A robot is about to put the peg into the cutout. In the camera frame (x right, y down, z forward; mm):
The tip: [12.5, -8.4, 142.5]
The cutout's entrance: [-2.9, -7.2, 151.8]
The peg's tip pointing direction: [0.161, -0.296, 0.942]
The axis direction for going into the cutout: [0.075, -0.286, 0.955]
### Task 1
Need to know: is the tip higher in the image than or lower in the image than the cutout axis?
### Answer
higher
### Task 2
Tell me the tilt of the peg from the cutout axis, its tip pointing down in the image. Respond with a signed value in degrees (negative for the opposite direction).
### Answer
-1
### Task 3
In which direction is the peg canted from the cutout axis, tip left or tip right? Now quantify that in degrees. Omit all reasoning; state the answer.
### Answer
right, 5°
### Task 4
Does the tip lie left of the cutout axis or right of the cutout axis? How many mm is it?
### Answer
right, 16.0 mm
